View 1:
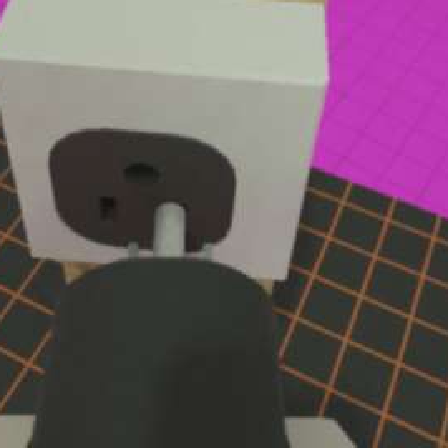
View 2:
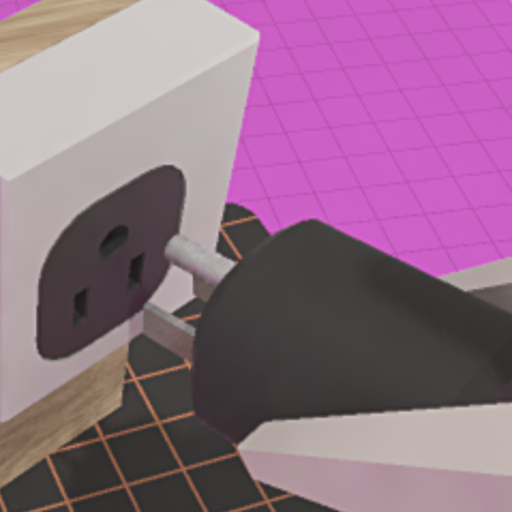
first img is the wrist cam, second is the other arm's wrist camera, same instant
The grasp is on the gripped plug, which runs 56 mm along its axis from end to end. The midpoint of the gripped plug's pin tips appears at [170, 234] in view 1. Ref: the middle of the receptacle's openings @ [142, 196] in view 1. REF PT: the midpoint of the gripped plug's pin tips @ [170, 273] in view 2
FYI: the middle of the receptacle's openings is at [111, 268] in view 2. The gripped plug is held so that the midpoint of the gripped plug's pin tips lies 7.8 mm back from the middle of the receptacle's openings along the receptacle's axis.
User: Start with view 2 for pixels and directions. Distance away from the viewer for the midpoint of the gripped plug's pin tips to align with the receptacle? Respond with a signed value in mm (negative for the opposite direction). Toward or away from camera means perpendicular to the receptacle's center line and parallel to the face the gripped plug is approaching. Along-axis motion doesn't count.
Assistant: -2.9
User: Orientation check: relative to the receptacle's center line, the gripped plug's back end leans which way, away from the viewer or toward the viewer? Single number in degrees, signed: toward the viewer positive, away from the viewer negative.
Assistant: 1.7
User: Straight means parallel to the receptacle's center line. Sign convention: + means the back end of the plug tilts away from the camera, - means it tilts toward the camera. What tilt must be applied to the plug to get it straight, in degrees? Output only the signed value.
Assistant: +1.7
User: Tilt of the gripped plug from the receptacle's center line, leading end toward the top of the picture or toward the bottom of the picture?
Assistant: Down
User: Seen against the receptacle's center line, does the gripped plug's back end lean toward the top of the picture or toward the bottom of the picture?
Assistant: Up
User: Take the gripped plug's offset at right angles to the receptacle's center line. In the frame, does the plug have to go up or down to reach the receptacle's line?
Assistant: It has to go down in the frame.
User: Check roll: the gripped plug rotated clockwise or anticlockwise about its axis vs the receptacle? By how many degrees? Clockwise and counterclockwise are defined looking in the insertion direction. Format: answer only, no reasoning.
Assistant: 1.4° anticlockwise
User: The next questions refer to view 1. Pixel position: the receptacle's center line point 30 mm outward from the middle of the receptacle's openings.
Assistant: [113, 362]
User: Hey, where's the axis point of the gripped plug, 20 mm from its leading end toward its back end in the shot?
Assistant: [165, 343]
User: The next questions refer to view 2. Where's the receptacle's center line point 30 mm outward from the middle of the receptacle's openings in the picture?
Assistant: [244, 374]
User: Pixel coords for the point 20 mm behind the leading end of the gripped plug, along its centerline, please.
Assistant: [270, 330]
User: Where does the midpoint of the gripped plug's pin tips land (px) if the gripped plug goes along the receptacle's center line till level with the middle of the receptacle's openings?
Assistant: [137, 248]
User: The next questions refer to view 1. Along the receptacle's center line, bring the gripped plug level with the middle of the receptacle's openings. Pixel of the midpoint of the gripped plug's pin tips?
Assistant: [175, 196]
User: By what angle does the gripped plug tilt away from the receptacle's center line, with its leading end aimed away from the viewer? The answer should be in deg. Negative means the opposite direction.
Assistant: 6.1
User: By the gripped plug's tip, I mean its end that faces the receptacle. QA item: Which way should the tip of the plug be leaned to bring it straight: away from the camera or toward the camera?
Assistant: The tip should be leaned 6.1° toward the camera.
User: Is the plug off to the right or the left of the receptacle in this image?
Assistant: The right
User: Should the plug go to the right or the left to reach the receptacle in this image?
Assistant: The left
